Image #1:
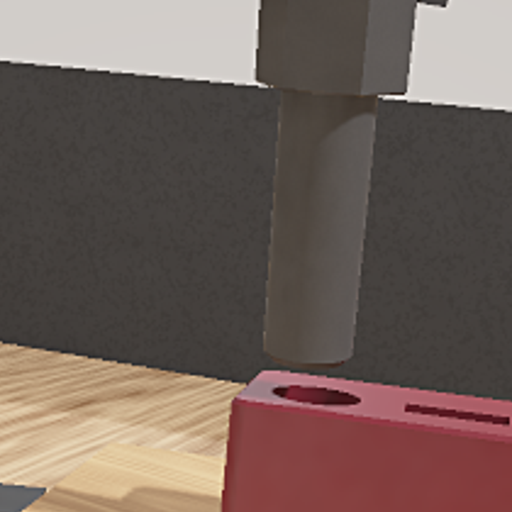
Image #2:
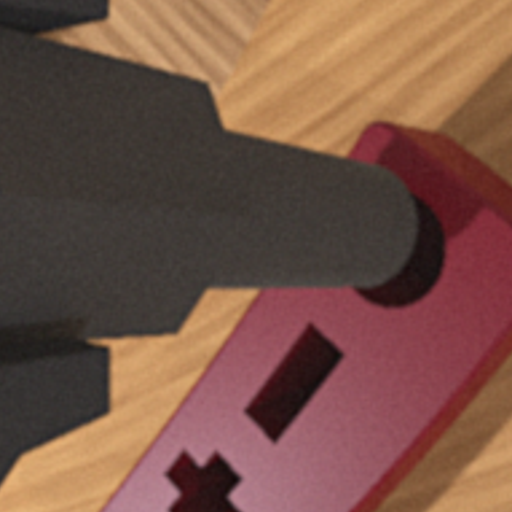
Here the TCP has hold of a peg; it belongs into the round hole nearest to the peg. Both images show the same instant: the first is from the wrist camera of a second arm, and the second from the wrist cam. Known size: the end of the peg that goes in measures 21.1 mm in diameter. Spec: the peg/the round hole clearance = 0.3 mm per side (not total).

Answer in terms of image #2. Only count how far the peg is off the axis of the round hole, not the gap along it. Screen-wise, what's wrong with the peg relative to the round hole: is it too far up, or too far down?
It's too far up on the screen.
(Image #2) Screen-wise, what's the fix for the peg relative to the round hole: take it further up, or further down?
Take it further down on the screen.
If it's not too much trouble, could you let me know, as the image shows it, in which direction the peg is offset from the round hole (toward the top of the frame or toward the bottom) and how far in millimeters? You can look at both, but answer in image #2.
Toward the top of the frame, 4.6 mm
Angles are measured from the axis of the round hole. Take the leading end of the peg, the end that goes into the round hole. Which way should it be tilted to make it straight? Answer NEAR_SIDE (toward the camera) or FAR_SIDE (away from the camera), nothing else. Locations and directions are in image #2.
FAR_SIDE
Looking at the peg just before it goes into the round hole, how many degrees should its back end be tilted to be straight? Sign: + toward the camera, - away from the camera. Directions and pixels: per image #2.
+4°
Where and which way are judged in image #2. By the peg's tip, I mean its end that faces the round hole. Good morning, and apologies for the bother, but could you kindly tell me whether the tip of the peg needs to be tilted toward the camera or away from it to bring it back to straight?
Away
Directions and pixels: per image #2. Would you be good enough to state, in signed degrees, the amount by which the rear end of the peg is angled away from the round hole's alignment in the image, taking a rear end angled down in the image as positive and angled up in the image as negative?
-5°
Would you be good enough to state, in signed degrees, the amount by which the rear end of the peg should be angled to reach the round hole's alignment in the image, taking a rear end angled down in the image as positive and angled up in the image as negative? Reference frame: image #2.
+5°
